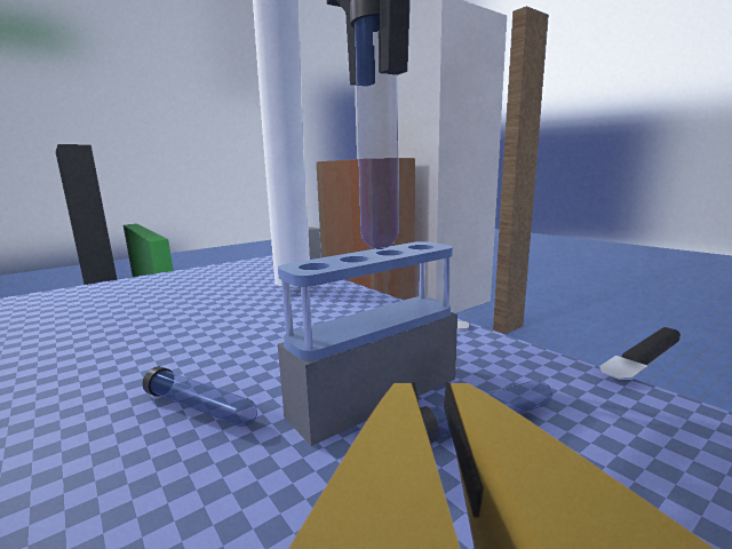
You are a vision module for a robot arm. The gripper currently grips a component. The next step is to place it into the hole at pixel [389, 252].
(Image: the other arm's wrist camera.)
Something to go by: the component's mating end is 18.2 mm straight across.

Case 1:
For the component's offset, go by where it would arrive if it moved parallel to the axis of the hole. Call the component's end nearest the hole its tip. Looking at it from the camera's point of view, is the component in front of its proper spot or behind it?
front
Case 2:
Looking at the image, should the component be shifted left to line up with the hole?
No
